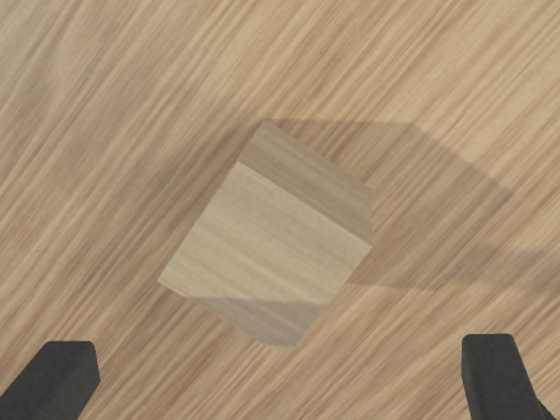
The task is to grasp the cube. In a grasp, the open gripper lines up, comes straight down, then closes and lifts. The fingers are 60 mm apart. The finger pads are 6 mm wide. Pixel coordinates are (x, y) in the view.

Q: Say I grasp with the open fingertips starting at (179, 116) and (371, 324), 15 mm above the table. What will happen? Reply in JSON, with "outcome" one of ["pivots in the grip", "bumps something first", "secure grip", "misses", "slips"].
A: {"outcome": "secure grip"}
